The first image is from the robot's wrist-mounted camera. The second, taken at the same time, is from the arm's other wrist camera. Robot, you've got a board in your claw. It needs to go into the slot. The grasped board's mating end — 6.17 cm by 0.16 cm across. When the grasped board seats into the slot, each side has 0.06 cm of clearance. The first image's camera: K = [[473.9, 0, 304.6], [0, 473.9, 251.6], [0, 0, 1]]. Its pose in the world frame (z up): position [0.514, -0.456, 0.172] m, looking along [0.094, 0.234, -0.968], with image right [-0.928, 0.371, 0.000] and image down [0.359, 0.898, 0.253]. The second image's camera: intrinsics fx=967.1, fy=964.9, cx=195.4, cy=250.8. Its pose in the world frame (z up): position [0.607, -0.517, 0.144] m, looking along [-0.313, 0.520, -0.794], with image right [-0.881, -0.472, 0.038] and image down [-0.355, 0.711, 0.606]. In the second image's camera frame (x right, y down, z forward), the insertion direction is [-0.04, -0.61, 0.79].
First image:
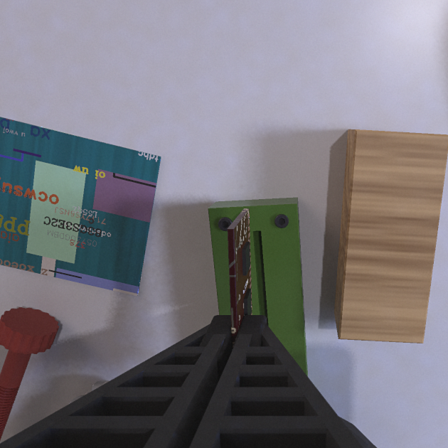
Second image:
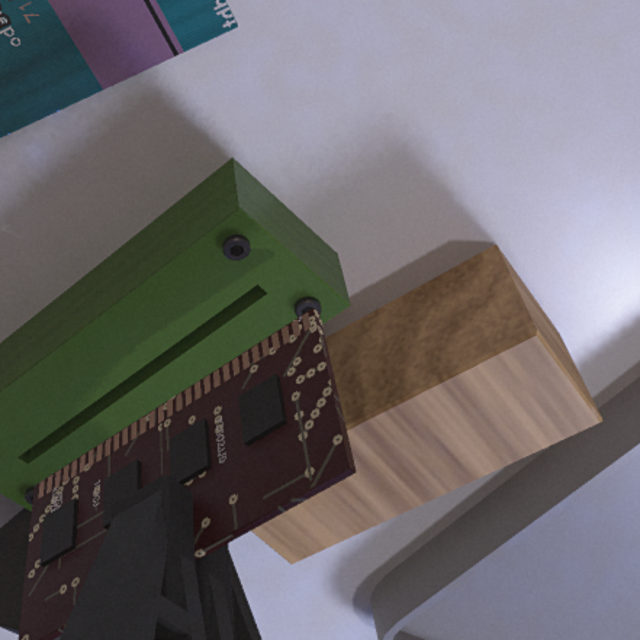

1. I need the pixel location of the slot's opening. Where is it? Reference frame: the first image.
[263, 317]

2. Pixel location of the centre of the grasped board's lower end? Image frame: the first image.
[249, 304]

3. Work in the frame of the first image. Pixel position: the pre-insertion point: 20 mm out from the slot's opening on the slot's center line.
[258, 342]

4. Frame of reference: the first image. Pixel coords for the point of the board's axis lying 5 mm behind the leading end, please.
[247, 310]

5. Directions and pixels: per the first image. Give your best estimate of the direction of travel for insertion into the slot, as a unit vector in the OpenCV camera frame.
[0.00, -0.25, 0.97]

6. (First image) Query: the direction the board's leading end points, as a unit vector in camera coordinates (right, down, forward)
[0.00, -0.24, 0.97]

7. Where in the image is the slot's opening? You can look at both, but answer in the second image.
[134, 380]

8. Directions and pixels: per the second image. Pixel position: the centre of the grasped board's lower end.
[167, 404]

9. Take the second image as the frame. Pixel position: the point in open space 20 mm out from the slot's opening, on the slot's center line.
[133, 464]

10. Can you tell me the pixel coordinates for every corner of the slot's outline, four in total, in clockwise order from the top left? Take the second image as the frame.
[17, 457], [257, 284], [268, 293], [28, 464]

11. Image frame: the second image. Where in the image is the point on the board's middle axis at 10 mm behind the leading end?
[169, 449]

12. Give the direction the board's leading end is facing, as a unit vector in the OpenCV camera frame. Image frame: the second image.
[-0.05, -0.60, 0.80]

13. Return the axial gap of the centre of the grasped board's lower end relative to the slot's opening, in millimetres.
15 mm

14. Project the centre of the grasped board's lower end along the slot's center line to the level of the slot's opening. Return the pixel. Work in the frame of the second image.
[166, 343]

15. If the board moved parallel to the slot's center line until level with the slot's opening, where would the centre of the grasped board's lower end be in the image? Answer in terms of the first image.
[254, 289]

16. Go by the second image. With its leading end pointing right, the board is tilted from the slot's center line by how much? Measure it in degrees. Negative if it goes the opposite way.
-1

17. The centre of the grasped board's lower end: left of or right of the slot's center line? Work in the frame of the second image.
Right

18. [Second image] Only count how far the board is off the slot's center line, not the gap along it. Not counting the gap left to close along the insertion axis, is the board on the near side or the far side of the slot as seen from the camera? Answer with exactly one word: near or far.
near

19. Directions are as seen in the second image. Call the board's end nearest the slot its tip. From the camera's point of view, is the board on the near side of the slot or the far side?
The near side.

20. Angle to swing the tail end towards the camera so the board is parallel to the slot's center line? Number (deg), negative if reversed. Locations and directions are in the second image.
0

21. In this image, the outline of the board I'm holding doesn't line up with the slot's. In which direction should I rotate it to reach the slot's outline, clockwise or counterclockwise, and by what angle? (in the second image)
Counterclockwise, 3°.

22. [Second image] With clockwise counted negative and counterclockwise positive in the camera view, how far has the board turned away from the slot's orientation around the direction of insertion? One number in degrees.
-3°
